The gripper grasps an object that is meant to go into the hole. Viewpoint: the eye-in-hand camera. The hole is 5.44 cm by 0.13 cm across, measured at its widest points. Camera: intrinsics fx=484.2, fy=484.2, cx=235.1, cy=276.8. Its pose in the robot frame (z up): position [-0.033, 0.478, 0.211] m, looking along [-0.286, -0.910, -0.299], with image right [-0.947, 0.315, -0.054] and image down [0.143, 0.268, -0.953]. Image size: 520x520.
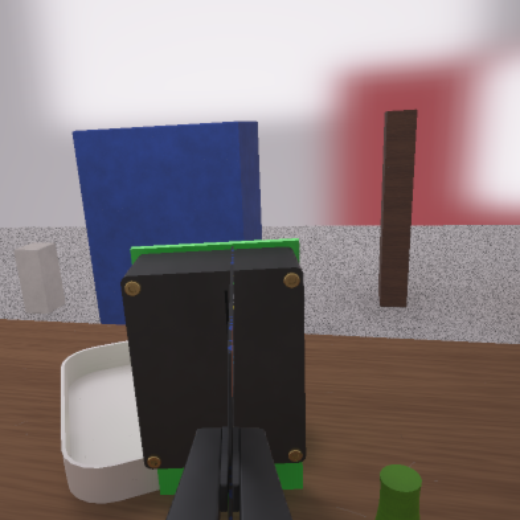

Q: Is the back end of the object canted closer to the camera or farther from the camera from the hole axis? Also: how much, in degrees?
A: 0.0 deg

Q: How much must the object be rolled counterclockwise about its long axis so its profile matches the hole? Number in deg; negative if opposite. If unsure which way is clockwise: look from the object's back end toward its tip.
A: 3.1

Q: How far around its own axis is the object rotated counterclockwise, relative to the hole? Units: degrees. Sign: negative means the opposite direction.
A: -3.1

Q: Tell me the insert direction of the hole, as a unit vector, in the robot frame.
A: [-0.32, -0.95, 0.00]

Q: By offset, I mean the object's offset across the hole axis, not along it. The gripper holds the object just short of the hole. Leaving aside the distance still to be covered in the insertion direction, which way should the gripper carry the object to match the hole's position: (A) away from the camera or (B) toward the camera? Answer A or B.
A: A

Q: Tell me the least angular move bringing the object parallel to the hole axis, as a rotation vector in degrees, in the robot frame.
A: [0, 0, 0]

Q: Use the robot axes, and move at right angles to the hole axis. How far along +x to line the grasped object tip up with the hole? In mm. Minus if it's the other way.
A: 3.0

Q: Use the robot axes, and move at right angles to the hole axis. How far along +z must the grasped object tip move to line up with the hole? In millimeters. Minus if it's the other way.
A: -28.0
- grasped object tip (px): (232, 315)
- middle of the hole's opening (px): (229, 346)
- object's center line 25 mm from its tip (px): (232, 344)
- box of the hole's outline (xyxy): [224, 292, 234, 396]
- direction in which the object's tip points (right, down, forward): [0.00, -0.30, 0.95]
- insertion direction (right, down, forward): [0.00, -0.30, 0.95]
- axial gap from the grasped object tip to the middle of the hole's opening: 32.0 mm
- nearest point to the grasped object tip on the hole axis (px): (228, 381)
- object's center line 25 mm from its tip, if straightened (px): (232, 344)
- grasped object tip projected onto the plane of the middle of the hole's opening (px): (233, 288)
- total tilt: 0.0 deg
